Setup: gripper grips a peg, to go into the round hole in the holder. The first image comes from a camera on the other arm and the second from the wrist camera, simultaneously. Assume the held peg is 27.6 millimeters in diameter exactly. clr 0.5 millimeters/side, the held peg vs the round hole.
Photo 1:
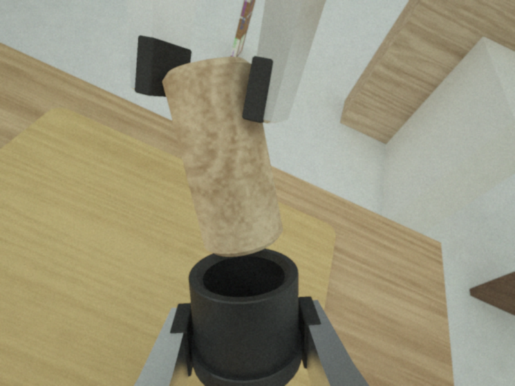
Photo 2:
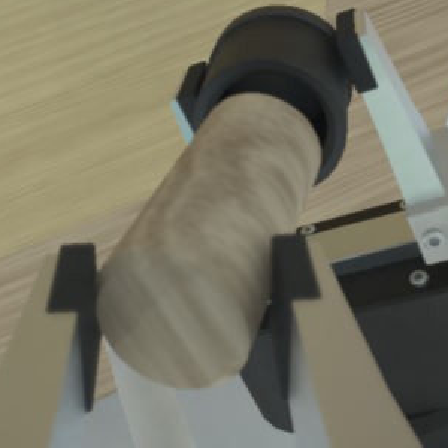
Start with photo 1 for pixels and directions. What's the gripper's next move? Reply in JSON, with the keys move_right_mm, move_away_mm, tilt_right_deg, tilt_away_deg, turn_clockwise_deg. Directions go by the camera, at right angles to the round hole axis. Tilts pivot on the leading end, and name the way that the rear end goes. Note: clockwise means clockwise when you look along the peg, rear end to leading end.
{"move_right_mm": -0.8, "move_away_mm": -2.2, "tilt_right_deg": 9, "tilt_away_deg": -2, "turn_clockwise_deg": 0}
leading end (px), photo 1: [244, 240]
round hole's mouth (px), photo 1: [243, 269]
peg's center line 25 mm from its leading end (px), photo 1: [229, 171]
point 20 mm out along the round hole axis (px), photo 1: [241, 215]
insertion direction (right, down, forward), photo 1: [0.03, 0.96, 0.26]
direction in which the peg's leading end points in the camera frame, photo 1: [0.19, 0.95, 0.23]
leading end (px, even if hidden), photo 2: [262, 143]
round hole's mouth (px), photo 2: [268, 130]
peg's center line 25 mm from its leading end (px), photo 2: [228, 208]
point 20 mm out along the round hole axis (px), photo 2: [258, 176]
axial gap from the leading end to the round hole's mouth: 10.0 mm
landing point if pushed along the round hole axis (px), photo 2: [267, 122]
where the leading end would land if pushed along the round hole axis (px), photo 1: [245, 266]
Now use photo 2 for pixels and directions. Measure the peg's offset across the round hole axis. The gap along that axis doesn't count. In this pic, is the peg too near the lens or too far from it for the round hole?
Too near
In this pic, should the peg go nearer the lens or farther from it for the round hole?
Farther
